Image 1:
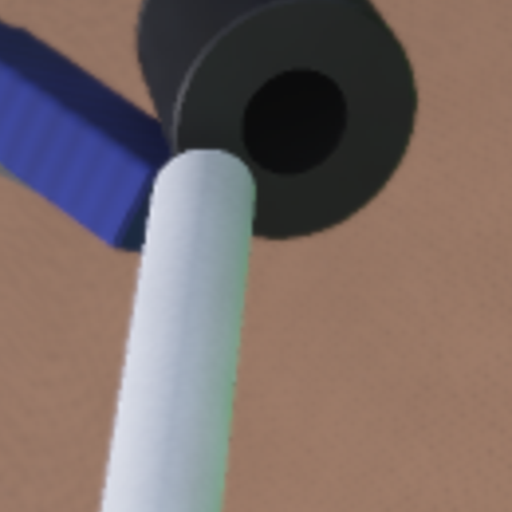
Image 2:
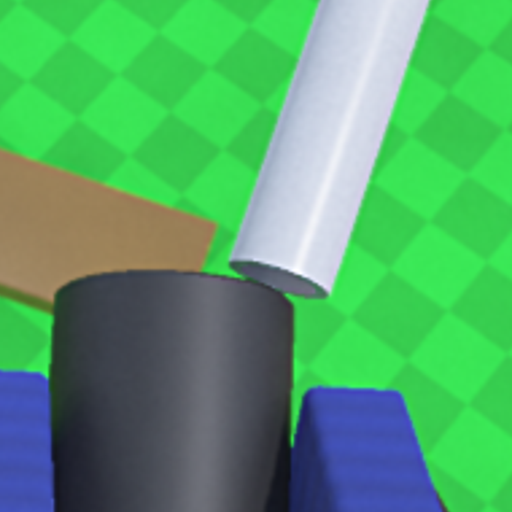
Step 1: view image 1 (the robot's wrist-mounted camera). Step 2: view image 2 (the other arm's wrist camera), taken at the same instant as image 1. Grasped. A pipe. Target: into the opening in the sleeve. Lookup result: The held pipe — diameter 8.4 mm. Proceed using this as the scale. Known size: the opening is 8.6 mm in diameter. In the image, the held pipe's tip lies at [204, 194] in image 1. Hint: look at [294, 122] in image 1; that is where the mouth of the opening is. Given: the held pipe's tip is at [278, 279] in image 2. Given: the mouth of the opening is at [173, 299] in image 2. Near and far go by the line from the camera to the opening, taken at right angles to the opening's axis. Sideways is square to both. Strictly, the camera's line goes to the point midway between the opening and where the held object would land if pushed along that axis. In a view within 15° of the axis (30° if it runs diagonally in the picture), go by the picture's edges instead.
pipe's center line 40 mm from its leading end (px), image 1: [163, 496]
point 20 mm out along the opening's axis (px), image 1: [337, 205]
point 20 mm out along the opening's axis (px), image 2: [184, 75]
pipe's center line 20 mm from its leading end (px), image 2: [354, 56]
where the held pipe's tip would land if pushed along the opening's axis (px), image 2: [277, 295]
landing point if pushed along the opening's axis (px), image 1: [201, 189]

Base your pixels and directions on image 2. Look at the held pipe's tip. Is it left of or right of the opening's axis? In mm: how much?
right, 8.4 mm

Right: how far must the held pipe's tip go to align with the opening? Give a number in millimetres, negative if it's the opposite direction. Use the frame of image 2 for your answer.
-8.4

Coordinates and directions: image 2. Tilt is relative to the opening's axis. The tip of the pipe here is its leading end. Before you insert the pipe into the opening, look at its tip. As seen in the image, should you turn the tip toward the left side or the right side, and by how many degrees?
The right side, 16 degrees

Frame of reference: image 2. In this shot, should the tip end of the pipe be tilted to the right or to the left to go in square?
It should be tilted to the right.

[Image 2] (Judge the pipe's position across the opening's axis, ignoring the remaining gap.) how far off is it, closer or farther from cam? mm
closer, 2.8 mm

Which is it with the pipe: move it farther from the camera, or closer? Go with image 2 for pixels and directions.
Move it farther from the camera, 2.8 mm.

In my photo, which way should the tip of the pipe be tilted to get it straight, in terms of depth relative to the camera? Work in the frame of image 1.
Away from the camera

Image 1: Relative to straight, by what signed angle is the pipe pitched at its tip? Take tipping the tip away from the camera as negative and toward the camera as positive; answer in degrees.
+6°
